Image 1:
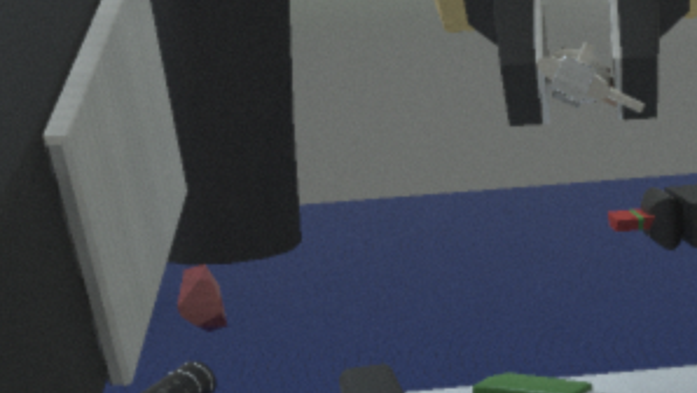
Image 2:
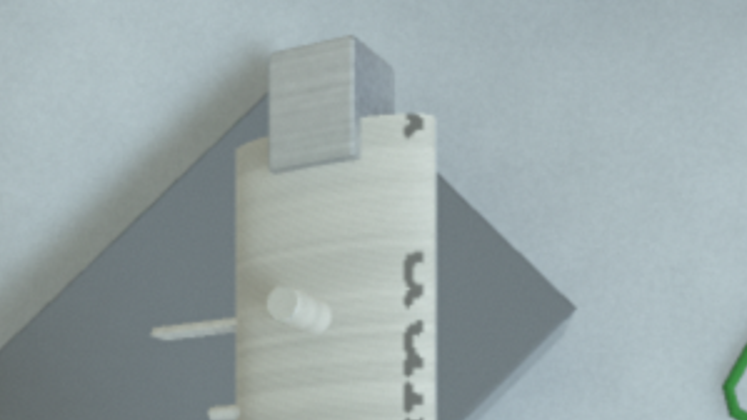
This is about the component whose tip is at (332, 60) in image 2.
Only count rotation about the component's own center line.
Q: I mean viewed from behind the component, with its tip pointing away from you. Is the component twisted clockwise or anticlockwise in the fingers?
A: anticlockwise
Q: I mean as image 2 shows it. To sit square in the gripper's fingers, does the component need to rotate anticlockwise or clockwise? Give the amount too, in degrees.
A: 28° clockwise
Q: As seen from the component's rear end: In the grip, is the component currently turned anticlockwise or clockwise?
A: anticlockwise
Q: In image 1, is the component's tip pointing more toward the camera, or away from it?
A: toward
